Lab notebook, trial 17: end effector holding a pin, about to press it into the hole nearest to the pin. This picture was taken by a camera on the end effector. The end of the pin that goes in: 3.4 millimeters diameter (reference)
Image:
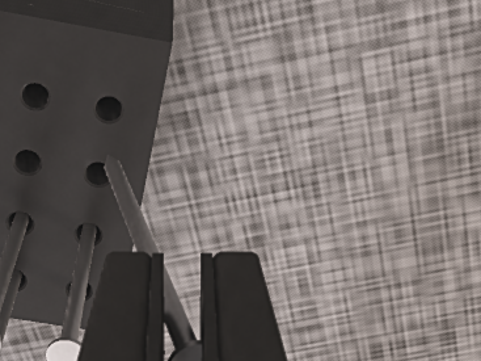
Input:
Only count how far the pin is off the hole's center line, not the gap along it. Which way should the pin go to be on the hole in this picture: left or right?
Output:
left

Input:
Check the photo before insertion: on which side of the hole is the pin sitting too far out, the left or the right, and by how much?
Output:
The right, 2 mm

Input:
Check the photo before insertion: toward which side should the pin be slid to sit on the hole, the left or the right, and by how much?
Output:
The left, 2 mm

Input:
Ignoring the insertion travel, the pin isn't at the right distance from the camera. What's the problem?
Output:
It's too far from the camera.

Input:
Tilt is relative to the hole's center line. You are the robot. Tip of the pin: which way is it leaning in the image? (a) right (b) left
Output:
b

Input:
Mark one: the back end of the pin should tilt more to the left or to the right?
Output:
left

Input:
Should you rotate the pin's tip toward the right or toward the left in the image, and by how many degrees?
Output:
Toward the right, 14°
